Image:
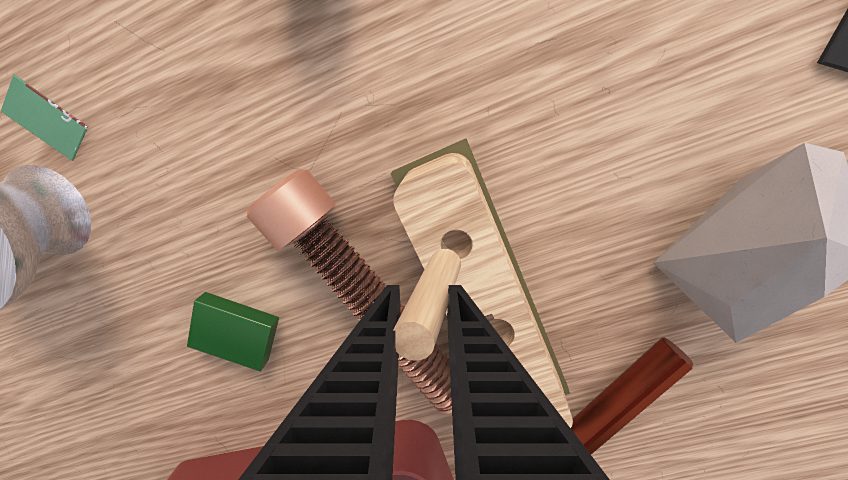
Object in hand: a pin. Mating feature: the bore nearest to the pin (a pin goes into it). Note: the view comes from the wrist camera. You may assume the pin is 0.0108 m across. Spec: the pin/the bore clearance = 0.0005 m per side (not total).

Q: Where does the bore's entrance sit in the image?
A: (456, 245)
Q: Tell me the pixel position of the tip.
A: (445, 263)
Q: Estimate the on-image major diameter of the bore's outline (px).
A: 32 px
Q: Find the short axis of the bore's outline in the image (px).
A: 29 px
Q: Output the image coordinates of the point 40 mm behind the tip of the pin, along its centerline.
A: (419, 323)
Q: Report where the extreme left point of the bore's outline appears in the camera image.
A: (440, 244)
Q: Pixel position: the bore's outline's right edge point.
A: (472, 246)
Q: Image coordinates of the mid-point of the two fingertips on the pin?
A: (424, 301)
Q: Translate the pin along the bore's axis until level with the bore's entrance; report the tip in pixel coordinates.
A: (447, 249)
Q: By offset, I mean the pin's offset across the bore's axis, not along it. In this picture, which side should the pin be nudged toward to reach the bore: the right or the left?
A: It should be nudged toward the right.
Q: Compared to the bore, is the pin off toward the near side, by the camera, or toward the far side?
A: Toward the far side, 1.8 mm.
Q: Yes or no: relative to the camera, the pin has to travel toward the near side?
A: Yes
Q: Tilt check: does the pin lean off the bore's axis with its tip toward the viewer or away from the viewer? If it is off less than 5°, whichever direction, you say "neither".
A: neither
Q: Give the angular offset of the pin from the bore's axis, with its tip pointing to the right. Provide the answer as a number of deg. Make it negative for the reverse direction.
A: 7.1
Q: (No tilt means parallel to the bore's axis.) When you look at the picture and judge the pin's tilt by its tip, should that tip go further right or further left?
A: The tip should go further left.
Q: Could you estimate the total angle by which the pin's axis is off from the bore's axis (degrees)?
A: 7.1°
